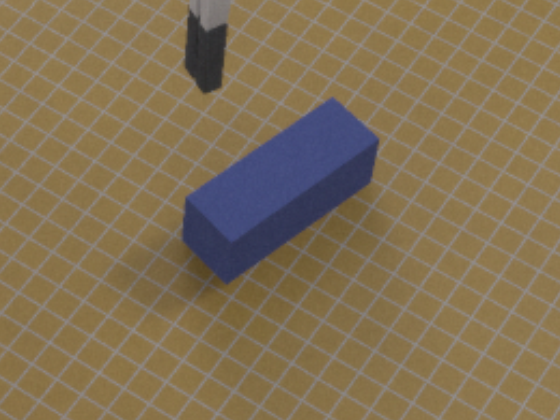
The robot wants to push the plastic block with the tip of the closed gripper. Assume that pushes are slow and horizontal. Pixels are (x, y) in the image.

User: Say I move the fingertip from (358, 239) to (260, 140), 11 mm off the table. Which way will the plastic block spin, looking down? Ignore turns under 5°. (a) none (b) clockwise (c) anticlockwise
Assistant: c
